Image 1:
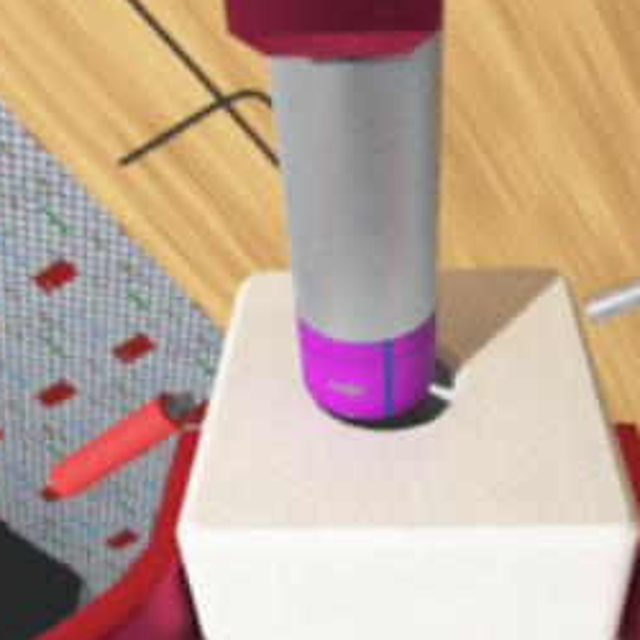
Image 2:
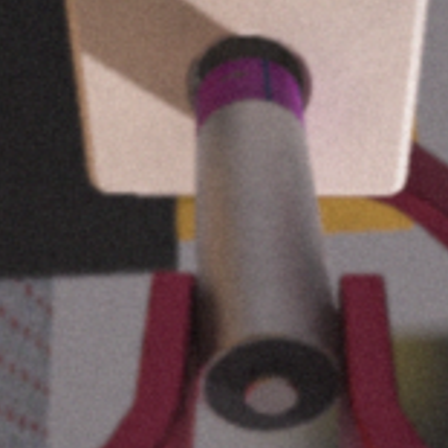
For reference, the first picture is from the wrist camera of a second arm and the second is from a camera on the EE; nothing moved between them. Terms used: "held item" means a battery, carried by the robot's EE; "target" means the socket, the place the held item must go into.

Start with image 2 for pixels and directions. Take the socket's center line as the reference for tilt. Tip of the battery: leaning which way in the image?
Left

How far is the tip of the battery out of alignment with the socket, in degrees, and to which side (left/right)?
3.9 degrees, left

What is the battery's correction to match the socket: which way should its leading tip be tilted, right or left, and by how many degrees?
Right, 3.9 degrees

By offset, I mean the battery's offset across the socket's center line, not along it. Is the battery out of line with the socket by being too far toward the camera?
No
